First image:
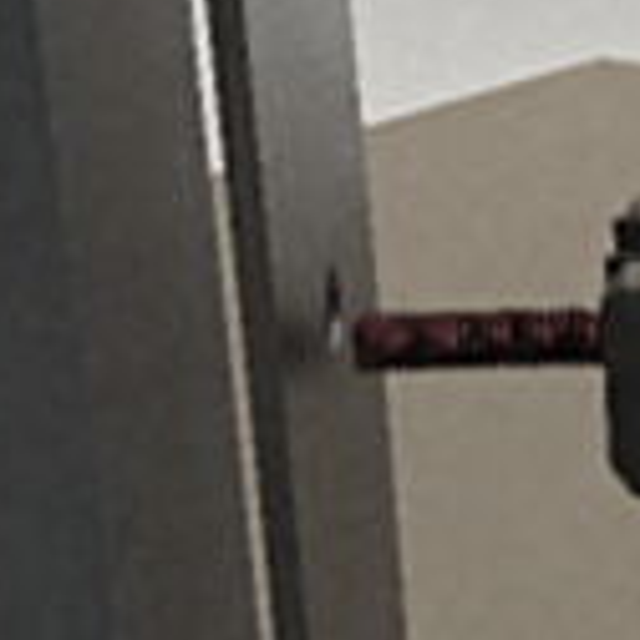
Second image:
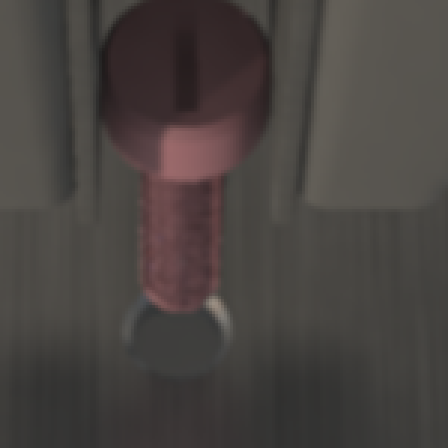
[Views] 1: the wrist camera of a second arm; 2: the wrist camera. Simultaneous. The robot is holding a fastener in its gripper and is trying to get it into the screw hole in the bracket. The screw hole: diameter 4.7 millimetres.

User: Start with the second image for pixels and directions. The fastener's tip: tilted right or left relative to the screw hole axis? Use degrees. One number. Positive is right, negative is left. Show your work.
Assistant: Tip at (180, 278)
10 mm back along its center line: (183, 170)
If it were straight, that would be at (183, 170)
The difference has a component of 0.0 px right
At about 21.48 px/mm, that's 0.0 / 21.48 = 0.0 mm
Its tail end leans asin(0.0 / 10) = 0° that way
Answer: 0
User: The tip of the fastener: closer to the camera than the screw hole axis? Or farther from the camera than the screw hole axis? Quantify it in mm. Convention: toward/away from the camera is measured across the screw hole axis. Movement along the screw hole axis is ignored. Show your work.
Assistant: The second image: tip at (180, 278), screw hole at (177, 331)
The first image: tip at (356, 343), screw hole at (333, 306)
Let g be the gap along the axis, d the offset away from the second image's camera, and s the offset to the right in the second image
s ≈ 0.1 mm
In the second image it looks 2.7 mm out along the axis: 0.47 g + 0.88 d = 2.7
In the first image it looks 1.3 mm out along the axis: 0.98 g + 0.05 d - 0.17 s = 1.3
Solving: g = 1.2 mm, d = 2.4 mm
Answer: 2.4 mm farther
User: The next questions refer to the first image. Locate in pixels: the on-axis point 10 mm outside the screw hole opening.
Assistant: (498, 301)
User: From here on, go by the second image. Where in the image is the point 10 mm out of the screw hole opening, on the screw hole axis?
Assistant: (179, 229)
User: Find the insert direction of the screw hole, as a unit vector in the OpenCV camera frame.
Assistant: [0.00, 0.29, 0.96]
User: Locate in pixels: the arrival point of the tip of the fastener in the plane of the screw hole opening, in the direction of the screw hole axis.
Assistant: (180, 290)
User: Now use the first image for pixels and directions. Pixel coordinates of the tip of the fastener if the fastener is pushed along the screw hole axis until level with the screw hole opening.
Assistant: (336, 343)
